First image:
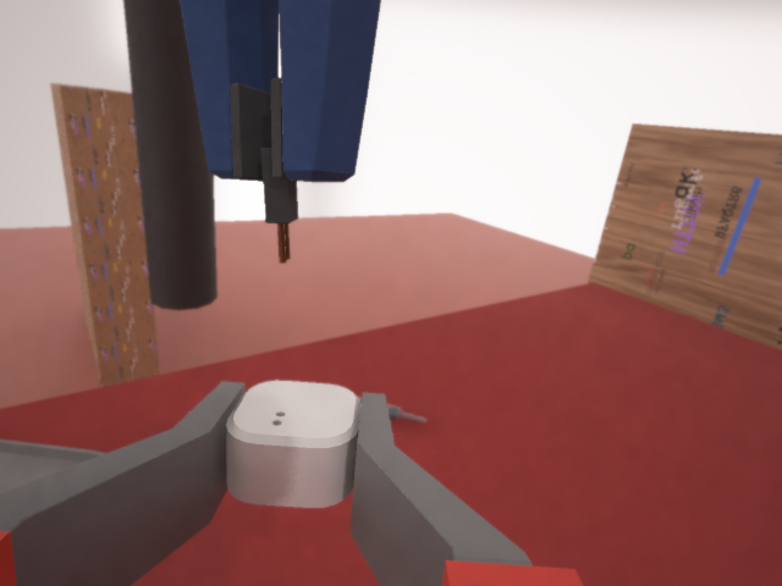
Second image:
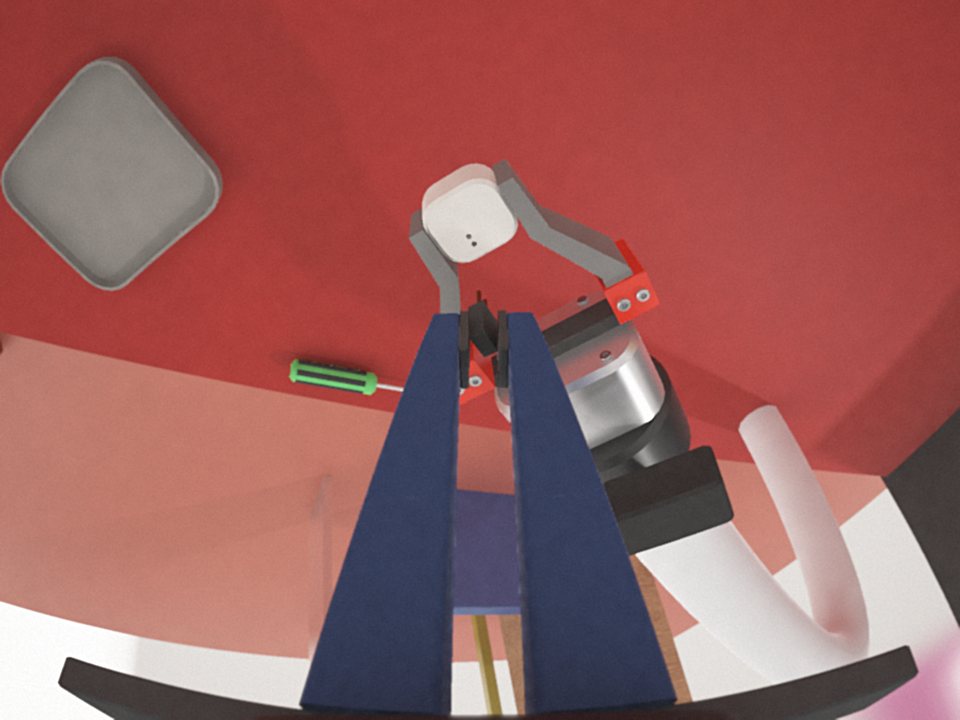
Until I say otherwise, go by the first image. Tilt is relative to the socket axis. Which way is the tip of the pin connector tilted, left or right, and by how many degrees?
Right, 4.5 degrees
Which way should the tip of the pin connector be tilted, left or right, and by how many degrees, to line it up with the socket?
Left, 4.5 degrees
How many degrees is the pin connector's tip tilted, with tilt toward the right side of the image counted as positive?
4.5°
